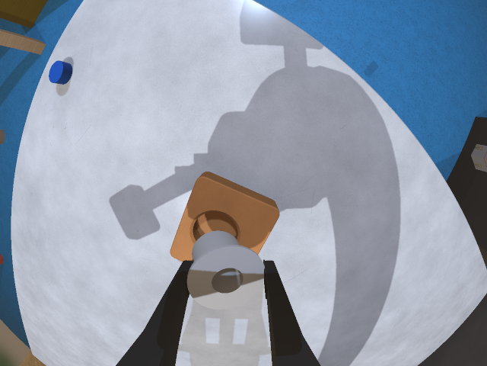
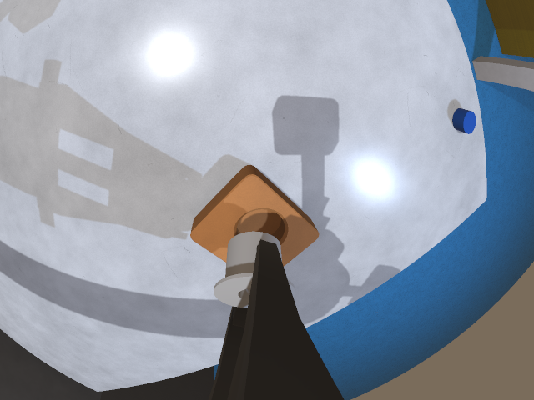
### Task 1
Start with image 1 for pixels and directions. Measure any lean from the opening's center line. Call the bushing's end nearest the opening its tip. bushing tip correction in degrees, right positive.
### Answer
17
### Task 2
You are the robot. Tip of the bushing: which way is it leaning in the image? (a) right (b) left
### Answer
b
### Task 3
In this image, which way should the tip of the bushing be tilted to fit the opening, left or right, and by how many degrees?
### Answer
Right, 17 degrees
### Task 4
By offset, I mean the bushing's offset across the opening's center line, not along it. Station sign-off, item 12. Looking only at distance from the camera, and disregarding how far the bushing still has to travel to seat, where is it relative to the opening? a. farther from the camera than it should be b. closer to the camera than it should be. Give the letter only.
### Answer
a
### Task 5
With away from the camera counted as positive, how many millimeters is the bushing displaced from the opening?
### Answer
5.0 mm
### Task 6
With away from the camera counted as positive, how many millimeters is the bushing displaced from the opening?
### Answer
5.0 mm
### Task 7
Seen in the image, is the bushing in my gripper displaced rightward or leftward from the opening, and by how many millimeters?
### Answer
Rightward, 4.1 mm
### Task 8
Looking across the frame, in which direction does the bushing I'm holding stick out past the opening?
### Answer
To the right.
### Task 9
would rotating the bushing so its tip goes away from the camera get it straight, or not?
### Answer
no
